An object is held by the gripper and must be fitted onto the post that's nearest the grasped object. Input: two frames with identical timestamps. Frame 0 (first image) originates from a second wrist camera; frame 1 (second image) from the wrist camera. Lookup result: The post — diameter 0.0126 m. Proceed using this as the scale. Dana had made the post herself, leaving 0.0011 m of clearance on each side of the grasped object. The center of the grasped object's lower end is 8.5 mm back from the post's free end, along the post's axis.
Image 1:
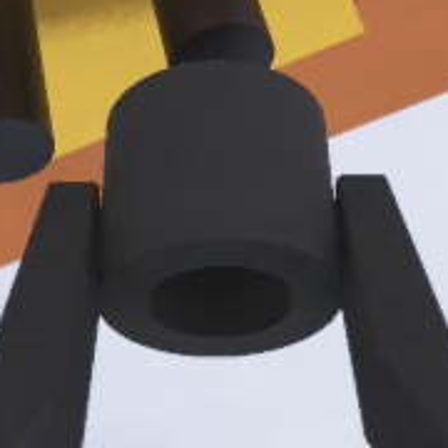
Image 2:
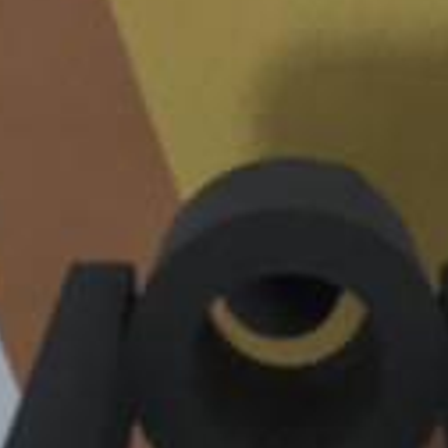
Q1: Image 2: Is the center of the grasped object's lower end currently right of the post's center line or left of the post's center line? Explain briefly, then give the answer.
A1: Leading end at [287, 288], post at [278, 279]
Gap along the axis ≈ 8.5 mm
Pushed straight on, it lands at [304, 264]
Its miss has a component of 26.2 px right
Scale that way ≈ 10.02 px/mm
Offset = 26.2 / 10.02 = 2.6 mm
Answer: Right
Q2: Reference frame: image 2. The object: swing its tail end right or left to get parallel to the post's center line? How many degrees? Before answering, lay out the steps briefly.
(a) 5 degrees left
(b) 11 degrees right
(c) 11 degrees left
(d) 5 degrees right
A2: Leading end at [287, 288]
20 mm back along its center line: [287, 360]
If it were straight, that would be at [237, 358]
The difference has a component of 49.1 px right
At about 12.87 px/mm, that's 49.1 / 12.87 = 3.8 mm
Its tail end leans asin(3.8 / 20) = 11° that way, so its leading end points left
Answer: c
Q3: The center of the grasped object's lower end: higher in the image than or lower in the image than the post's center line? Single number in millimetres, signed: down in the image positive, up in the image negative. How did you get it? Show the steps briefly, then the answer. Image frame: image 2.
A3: Leading end at [287, 288], post at [278, 279]
Gap along the axis ≈ 8.5 mm
Pushed straight on, it lands at [304, 264]
Its miss has a component of 16.5 px up in the image
Scale that way ≈ 9.84 px/mm
Offset = 16.5 / 9.84 = 1.7 mm
Answer: -1.7
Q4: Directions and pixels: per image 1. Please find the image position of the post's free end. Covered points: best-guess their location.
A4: [222, 61]
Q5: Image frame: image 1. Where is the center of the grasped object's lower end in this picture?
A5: [216, 131]
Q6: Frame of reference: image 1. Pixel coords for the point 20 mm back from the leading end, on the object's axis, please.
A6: [220, 289]
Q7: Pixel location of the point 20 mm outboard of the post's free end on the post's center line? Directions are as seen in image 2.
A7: [230, 342]
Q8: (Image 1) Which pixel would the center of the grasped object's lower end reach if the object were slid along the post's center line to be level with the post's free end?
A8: [200, 75]
